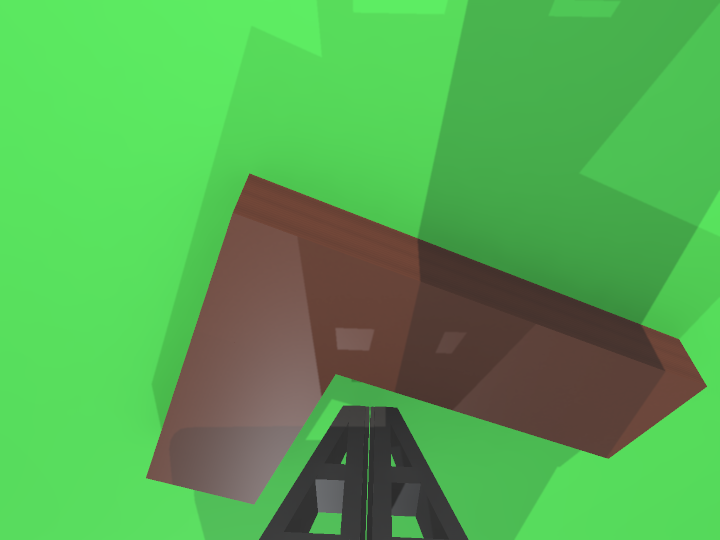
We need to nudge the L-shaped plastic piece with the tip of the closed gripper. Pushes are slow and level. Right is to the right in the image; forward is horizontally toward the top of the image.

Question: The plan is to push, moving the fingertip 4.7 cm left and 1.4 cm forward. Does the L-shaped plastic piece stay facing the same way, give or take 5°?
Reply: No
